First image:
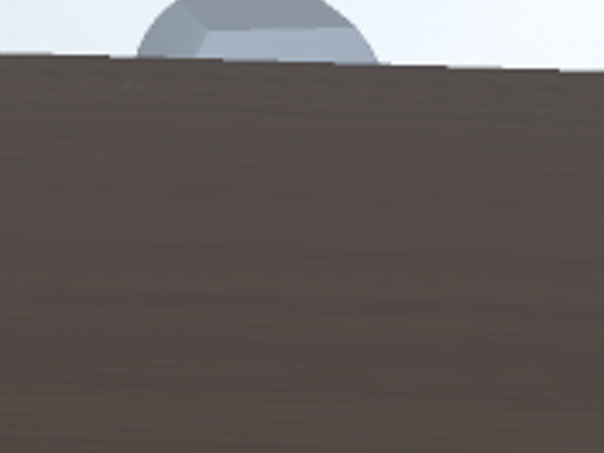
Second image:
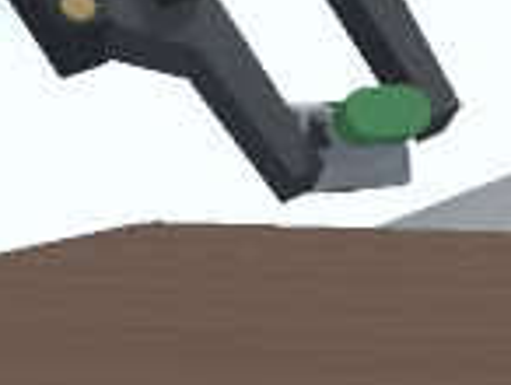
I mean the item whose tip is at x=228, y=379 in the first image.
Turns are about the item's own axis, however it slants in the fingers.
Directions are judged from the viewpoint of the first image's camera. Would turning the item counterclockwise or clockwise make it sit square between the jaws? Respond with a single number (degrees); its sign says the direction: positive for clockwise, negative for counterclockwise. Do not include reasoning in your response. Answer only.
21
